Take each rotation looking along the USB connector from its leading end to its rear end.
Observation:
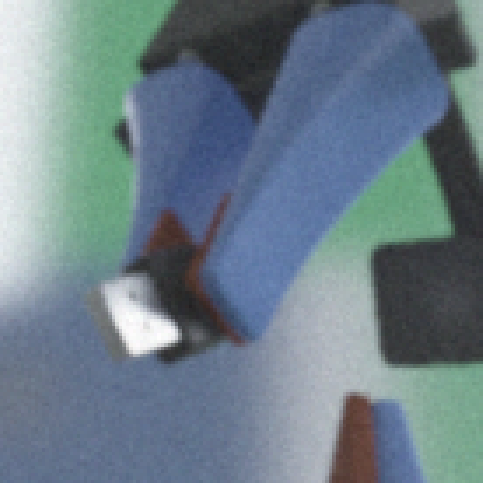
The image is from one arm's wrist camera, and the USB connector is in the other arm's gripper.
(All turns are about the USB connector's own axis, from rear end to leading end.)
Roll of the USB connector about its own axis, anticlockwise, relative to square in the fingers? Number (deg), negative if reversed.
16
